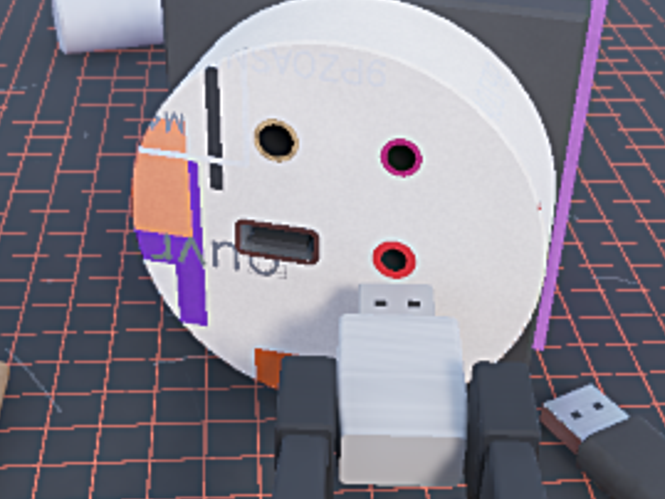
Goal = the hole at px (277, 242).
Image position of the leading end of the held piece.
(395, 294)

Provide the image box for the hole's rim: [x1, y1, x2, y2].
[240, 223, 313, 260]

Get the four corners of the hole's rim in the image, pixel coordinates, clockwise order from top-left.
(240, 223), (313, 234), (313, 260), (241, 249)

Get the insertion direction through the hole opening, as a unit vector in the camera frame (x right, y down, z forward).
[0.22, -0.59, 0.78]

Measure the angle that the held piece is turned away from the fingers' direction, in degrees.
0.0°

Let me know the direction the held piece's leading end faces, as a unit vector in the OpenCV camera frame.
[0.01, -0.61, 0.79]

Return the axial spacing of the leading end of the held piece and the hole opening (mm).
6.7 mm

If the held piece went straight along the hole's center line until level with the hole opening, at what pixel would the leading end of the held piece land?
(402, 271)

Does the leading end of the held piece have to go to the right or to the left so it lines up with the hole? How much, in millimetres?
Left, 21.4 mm

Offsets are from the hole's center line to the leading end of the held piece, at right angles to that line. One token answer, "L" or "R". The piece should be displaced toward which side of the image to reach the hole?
L

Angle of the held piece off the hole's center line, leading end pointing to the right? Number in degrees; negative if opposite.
-11.8

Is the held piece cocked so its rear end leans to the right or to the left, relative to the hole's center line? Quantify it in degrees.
Right, 11.8°

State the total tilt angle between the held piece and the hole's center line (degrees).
12.2°
